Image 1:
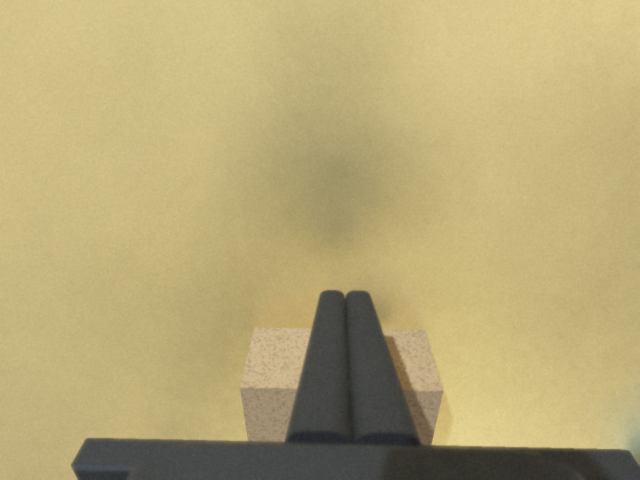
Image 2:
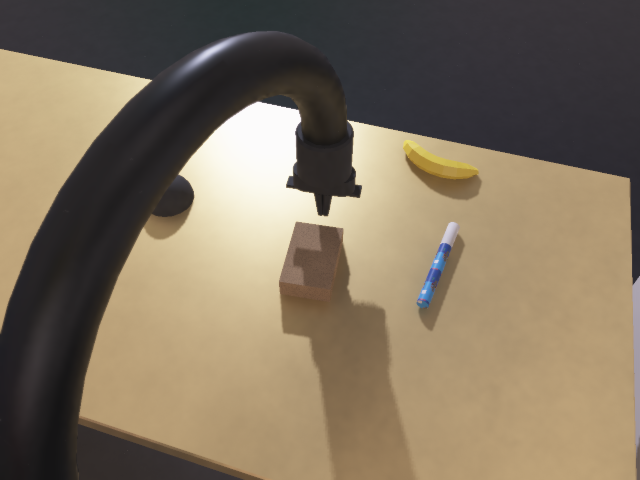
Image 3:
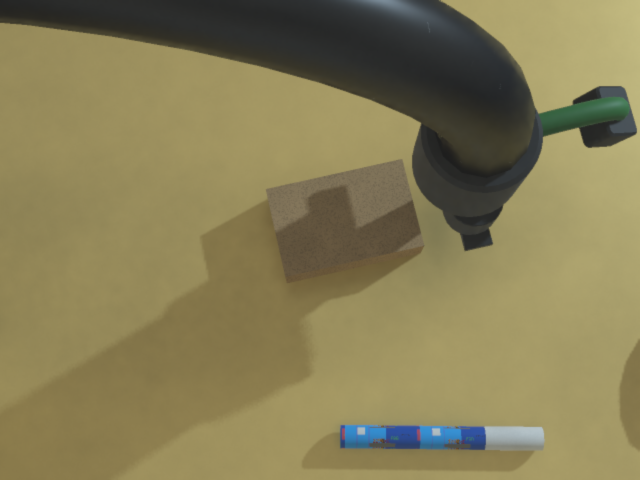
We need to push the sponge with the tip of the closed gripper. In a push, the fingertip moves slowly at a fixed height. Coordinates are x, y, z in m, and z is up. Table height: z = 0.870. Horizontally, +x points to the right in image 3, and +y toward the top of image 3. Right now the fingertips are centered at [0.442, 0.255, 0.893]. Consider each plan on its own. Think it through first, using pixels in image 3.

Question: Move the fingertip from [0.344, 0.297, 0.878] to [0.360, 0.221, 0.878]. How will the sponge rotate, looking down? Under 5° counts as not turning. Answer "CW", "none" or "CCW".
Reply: Center of mass: [344, 221]
Path: [313, 146] to [335, 246]
Looking along the push, its line passes 0.009 m right of the center of mass.
Pushing on the right turns it counterclockwise.
Answer: CCW

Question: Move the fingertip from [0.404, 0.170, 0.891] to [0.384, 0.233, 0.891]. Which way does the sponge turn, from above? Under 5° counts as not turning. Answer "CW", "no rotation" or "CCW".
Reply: Center of mass: [344, 221]
Path: [399, 313] to [369, 226]
Looking along the push, its line passes 0.015 m right of the center of mass.
Pushing on the right turns it counterclockwise.
Answer: CCW

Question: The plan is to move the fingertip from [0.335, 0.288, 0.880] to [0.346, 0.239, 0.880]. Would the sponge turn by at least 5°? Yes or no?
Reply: Center of mass: [344, 221]
Path: [301, 157] to [316, 222]
Looking along the push, its line passes 0.020 m right of the center of mass.
Pushing on the right turns it counterclockwise.
Answer: Yes

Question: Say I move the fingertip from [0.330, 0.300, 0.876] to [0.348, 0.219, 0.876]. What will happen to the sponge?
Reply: Center of mass: [344, 221]
Path: [294, 142] to [319, 249]
Looking along the push, its line passes 0.022 m right of the center of mass.
Pushing on the right turns it counterclockwise.
Answer: It slides, and turns counterclockwise by about 40° (seen from above).

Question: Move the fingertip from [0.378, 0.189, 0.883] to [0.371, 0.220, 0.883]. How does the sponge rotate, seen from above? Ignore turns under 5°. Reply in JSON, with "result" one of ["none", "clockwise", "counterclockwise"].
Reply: Center of mass: [344, 221]
Path: [361, 288] to [351, 246]
Looking along the push, its line passes 0.001 m right of the center of mass.
That leaves almost no lever to turn it.
Answer: {"result": "none"}

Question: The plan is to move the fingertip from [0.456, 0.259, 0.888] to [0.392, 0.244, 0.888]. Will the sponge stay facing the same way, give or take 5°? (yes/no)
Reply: Center of mass: [344, 221]
Path: [468, 192] to [379, 212]
The line of the push goes through the center of mass.
That leaves almost no lever to turn it.
Answer: yes
